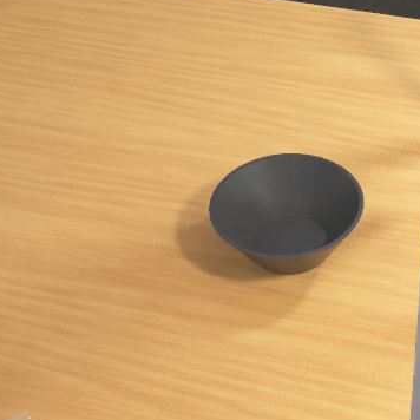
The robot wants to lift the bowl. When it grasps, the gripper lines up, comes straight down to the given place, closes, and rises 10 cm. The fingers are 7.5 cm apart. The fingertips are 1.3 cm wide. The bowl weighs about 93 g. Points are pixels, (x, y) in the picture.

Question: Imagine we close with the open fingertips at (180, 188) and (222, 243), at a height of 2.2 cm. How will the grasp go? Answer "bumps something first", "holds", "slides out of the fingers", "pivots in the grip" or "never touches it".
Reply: bumps something first
